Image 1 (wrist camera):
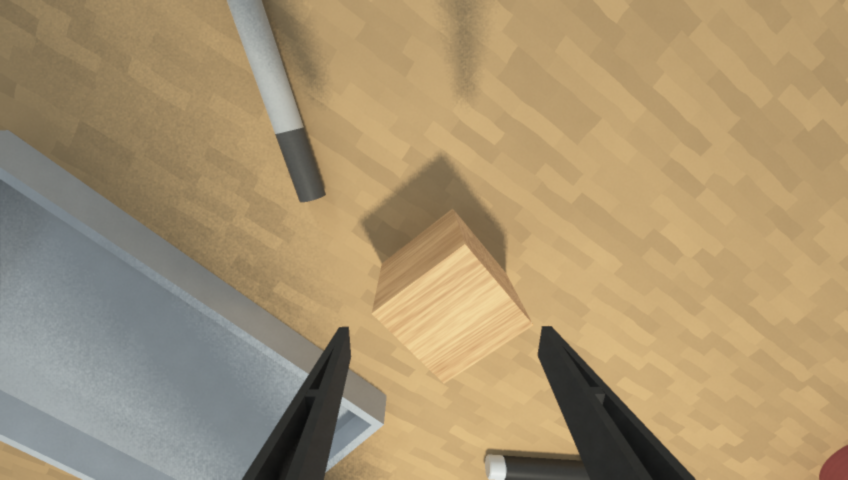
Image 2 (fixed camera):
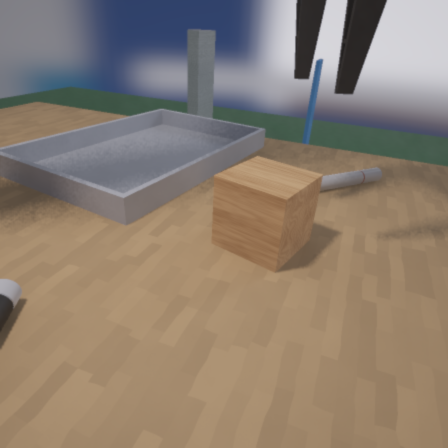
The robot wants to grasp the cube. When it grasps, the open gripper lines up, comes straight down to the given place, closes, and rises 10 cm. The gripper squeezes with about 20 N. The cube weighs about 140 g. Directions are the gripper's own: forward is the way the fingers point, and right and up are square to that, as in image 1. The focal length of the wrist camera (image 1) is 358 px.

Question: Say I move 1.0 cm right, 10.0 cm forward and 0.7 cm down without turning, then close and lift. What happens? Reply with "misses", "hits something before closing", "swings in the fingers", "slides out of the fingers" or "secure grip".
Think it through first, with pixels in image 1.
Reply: Open fingertips: [397, 245] and [501, 245]
Their height above the table: 2.4 cm
Way in: clear.
The fingers overlap it by 3.6 cm from their tips.
They meet a corner or a slope.
That's too steep for friction to hold.
Answer: slides out of the fingers
